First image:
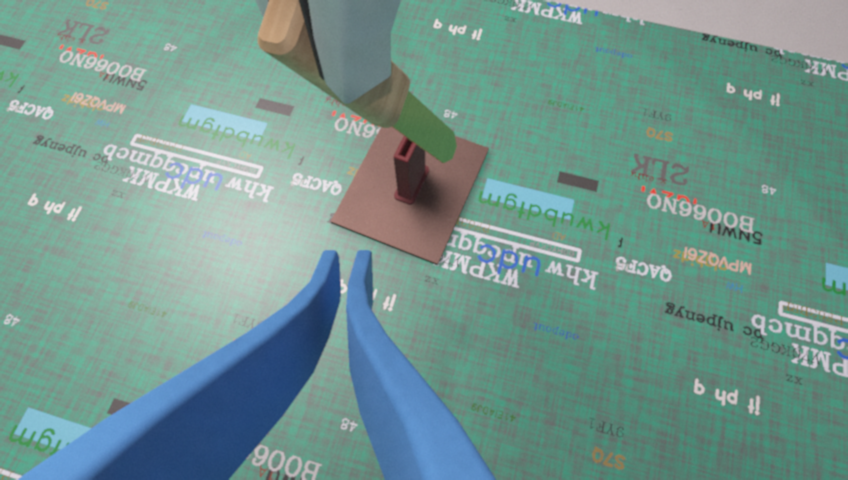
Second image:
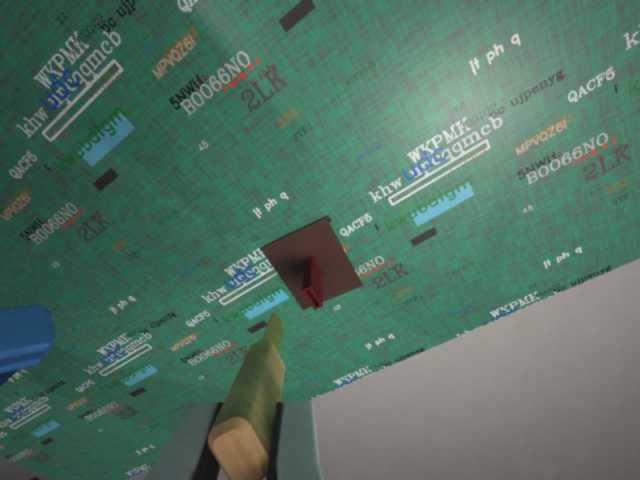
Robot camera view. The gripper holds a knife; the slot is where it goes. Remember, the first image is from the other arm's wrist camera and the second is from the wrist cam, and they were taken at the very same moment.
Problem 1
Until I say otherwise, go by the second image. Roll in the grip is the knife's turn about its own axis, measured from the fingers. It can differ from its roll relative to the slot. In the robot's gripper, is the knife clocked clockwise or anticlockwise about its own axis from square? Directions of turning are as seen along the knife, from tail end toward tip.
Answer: anticlockwise

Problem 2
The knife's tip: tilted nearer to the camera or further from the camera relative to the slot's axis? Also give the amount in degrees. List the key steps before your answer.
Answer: If it were straight, the knife would be seen about 43° from end-on
It's seen about 17° from end-on
Its tail end leans 43 - 17 = 26° nearer to the camera, so its tip points further from the camera
Answer: 26 deg further

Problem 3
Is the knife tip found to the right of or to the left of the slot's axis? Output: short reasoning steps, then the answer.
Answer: Tip at [278, 318], slot at [312, 298]
Gap along the axis ≈ 12.2 mm
Pushed straight in, it lands at [281, 306]
Its miss has a component of 30.2 px to the left
Scale that way ≈ 1.35 px/mm
Offset = 30.2 / 1.35 = 22.4 mm
Answer: left

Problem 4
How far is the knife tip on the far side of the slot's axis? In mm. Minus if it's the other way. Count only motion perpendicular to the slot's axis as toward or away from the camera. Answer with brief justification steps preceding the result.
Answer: The second image: tip at [278, 318], slot at [312, 298]
The first image: tip at [454, 152], slot at [409, 141]
Let g be the gap along the axis, d the offset away from the second image's camera, and s the offset to the right in the second image
s ≈ -22.3 mm
In the second image it looks 14.1 mm out along the axis: 0.63 g + 0.78 d + 0.06 s = 14.1
In the first image it looks 19.6 mm across the axis (right is positive): 0.88 d - 0.48 s = 19.6
Solving: g = 12.0 mm, d = 10.1 mm
Answer: 10.1
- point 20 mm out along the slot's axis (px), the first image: [407, 117]
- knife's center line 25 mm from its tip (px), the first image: [433, 135]
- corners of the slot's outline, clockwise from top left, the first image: [413, 127], [418, 129], [405, 156], [399, 154]
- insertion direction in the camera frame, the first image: [0.01, 0.38, 0.92]
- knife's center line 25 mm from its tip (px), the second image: [275, 329]
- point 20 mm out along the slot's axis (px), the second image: [311, 317]
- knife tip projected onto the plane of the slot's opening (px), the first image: [453, 166]

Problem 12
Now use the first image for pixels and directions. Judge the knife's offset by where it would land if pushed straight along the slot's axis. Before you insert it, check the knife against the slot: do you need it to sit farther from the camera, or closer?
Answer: Farther

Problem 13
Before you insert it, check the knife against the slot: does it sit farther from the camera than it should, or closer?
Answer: Closer
